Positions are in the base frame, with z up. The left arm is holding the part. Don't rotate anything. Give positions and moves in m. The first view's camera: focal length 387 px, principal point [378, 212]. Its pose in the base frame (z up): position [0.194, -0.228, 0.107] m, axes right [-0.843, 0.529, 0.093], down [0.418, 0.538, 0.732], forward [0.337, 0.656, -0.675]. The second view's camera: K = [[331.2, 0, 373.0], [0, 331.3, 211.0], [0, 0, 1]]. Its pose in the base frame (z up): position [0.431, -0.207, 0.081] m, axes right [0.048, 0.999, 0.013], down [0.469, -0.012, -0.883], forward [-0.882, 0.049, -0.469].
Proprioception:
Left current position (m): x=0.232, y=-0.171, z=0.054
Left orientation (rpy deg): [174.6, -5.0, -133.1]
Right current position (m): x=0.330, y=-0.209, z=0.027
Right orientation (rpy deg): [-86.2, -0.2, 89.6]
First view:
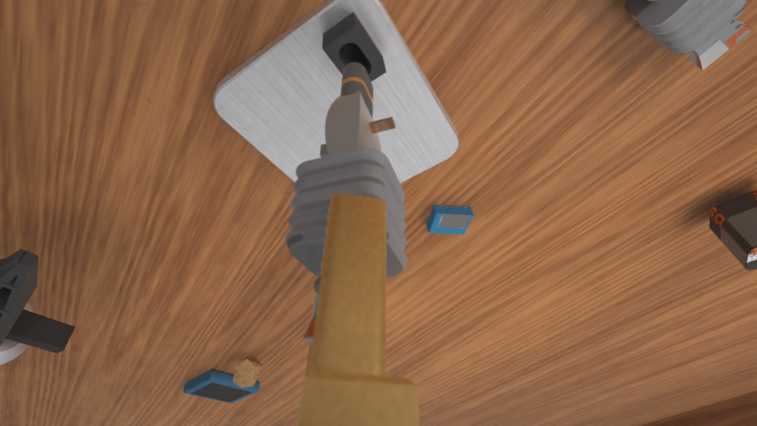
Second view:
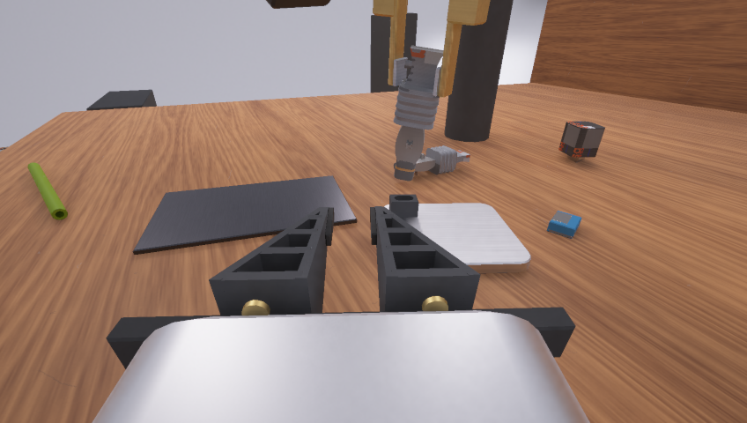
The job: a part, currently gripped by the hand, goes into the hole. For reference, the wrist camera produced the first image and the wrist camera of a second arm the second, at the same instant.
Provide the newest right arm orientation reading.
[-86.2, -0.2, 89.6]

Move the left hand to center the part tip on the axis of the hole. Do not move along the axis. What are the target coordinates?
x=0.233, y=-0.170, z=0.054
